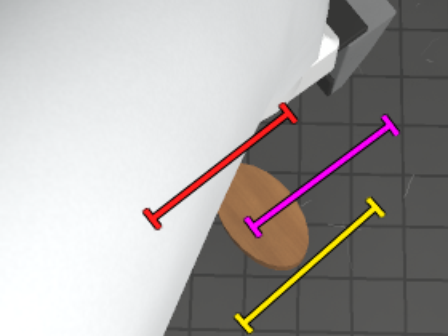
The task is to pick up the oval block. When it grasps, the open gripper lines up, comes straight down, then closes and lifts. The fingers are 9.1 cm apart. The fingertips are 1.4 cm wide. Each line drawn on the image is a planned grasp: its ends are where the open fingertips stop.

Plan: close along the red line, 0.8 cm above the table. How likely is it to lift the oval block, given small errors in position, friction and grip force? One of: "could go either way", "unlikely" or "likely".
unlikely
